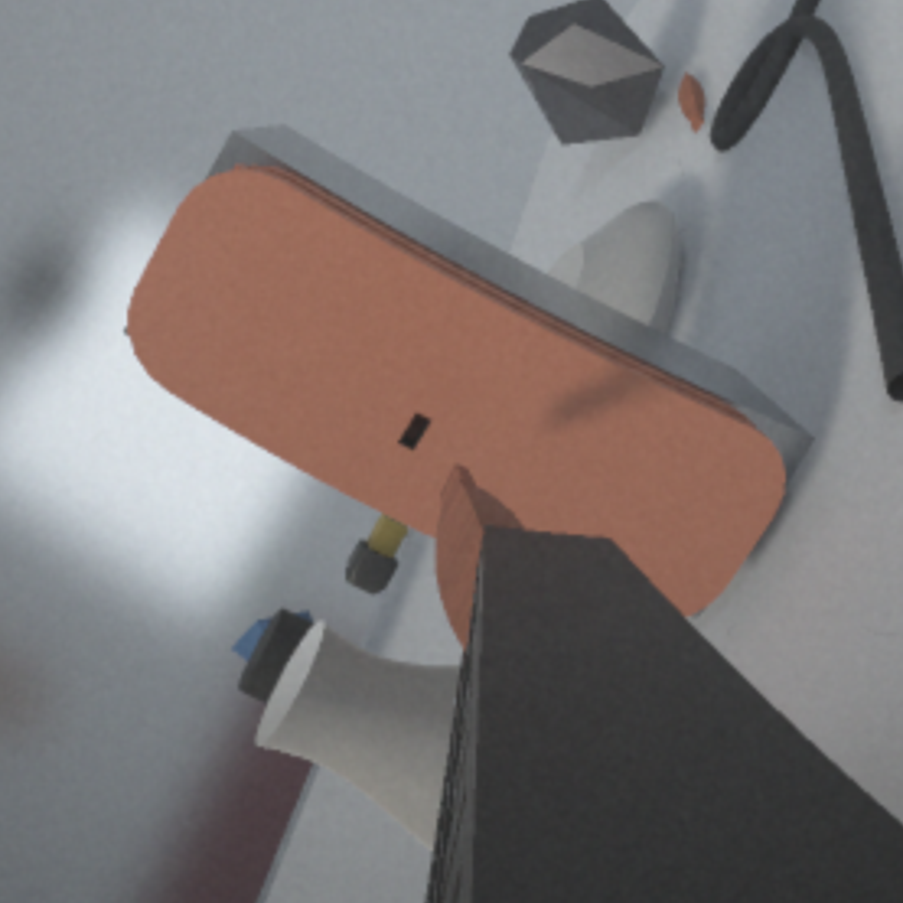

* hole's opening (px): (414, 431)
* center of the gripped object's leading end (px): (453, 481)
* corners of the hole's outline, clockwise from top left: (416, 413), (430, 420), (413, 449), (399, 442)
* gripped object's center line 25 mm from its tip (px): (476, 542)
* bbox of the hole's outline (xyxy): [399, 413, 430, 449]
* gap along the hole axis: 11.1 mm
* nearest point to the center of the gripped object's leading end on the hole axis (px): (411, 462)
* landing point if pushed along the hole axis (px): (453, 449)
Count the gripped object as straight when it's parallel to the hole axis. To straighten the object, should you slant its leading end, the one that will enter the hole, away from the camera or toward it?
toward
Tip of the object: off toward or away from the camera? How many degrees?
Away, 9°
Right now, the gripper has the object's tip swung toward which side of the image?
Left
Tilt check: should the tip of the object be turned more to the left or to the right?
right
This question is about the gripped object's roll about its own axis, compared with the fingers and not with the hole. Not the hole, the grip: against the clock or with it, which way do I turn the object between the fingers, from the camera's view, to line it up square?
against
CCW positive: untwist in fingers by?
+20°
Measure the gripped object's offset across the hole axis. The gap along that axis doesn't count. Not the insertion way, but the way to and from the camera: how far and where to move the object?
2.4 mm closer to the camera
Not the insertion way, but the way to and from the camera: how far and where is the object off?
2.4 mm too far from the camera
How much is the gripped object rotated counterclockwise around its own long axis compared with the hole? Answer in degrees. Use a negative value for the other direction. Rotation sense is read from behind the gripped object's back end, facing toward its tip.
3
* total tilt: 10°
